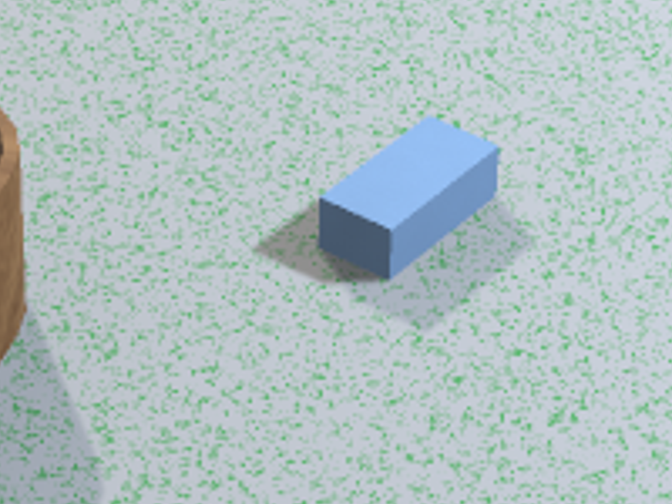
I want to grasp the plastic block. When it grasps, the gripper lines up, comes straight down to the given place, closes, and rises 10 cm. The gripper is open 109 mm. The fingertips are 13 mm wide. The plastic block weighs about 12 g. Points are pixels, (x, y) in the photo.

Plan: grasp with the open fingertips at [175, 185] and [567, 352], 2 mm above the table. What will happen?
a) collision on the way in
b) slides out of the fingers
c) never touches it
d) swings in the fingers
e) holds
e
